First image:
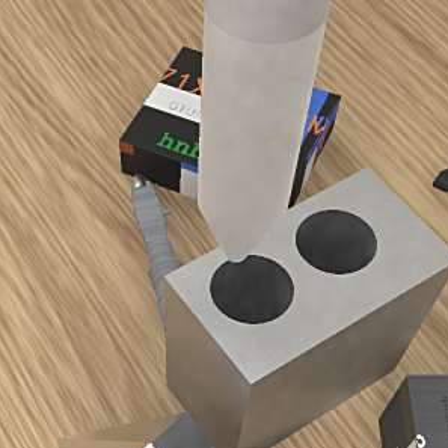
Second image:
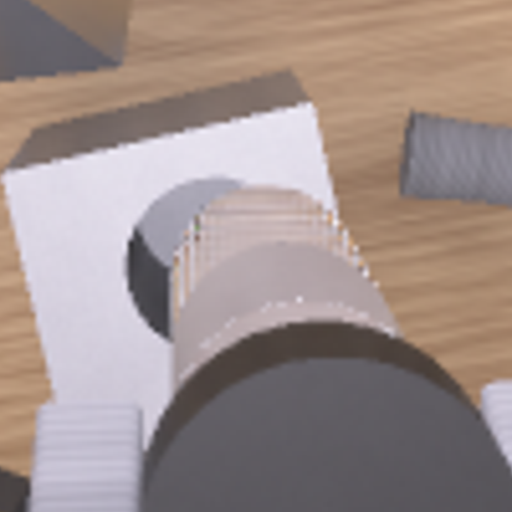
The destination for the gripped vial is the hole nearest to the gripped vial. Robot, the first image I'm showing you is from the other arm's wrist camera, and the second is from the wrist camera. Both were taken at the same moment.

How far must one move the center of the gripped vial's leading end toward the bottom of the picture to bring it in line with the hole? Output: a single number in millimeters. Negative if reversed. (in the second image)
+3.3
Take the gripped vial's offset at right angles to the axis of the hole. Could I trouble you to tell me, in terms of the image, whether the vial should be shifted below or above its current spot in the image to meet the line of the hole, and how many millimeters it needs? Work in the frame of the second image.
Below, 3.3 mm
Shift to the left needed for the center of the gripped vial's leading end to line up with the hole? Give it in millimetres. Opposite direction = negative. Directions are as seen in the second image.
+5.2
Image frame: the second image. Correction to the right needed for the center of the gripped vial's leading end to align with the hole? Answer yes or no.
No
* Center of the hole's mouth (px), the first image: [251, 288]
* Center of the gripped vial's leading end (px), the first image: [236, 254]
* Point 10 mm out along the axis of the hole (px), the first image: [256, 264]
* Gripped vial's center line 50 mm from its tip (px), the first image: [258, 74]
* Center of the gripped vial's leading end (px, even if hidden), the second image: [259, 251]
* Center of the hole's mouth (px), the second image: [215, 266]
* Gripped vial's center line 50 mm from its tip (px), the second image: [278, 328]
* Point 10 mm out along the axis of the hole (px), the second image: [216, 279]
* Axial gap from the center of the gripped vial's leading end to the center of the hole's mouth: 9.3 mm
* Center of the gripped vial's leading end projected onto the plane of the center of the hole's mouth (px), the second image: [256, 240]
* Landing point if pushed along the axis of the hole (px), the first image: [233, 277]
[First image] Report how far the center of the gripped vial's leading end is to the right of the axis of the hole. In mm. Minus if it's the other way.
-5.5
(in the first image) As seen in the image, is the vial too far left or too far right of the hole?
Too far left
